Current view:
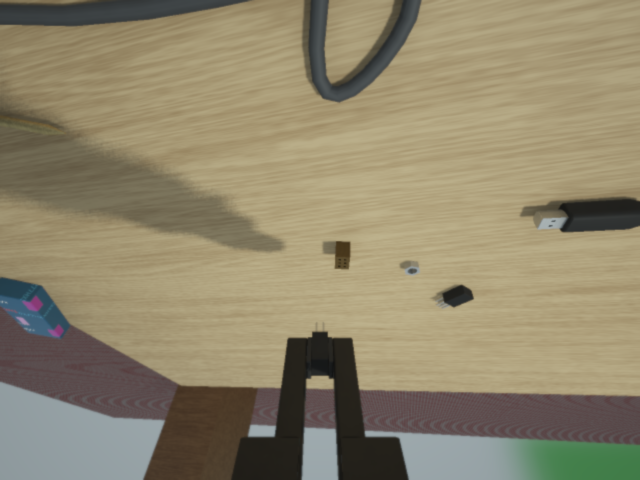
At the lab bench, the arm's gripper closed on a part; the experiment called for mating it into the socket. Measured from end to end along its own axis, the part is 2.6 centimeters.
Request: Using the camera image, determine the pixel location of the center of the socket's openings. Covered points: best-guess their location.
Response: [342, 263]
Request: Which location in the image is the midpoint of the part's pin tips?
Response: [319, 327]
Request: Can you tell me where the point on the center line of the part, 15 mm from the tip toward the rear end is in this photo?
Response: [319, 349]
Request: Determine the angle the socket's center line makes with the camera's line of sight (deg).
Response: 53°
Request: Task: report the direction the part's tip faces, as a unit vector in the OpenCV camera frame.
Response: [0.00, -0.45, 0.89]
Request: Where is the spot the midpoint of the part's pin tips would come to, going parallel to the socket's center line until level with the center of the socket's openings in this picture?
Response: [325, 262]
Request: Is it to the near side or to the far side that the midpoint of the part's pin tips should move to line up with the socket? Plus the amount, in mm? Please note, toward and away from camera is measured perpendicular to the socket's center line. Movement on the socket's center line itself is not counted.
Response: near side, 0.5 mm
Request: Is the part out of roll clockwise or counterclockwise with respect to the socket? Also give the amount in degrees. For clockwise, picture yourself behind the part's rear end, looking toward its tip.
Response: Hard to tell from this view: somewhere between 21° clockwise and 10° counterclockwise. A closer look or another angle would help.
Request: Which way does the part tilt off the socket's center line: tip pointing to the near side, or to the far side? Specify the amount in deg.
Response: far side, 22°
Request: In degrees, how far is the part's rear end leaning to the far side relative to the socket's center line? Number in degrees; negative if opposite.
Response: -22
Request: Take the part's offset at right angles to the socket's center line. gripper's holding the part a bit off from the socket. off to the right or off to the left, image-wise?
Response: to the left
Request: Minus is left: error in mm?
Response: -10.8 mm
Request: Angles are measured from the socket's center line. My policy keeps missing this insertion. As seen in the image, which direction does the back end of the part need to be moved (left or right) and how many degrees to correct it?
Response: Left, 4 degrees
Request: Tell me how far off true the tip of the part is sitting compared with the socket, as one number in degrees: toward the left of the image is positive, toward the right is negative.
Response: 4°
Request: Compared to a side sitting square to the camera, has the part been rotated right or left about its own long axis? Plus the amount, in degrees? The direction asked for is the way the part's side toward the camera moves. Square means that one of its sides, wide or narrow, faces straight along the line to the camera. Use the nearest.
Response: Can't tell exactly from this view: somewhere between 23° left and 8° right. A closer look or another angle would help.
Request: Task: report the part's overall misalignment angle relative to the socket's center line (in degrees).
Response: 22°
